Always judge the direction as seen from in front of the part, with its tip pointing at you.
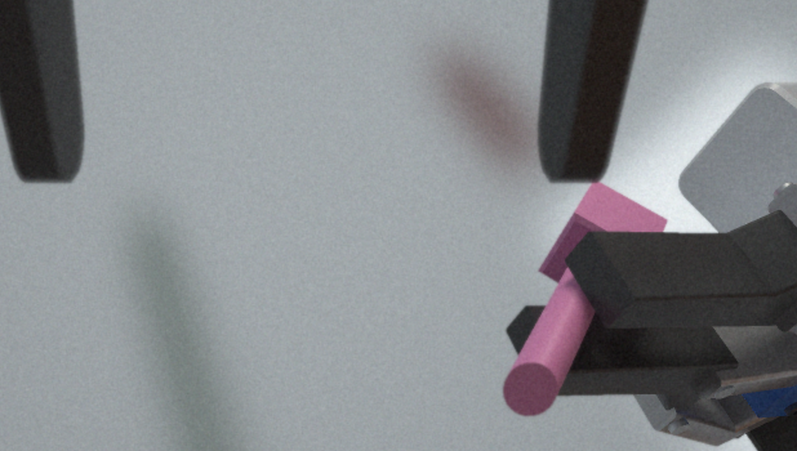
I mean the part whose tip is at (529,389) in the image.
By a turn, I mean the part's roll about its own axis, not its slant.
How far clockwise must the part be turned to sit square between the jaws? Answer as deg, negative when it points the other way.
+6

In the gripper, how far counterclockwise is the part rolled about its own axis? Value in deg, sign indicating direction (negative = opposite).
+6
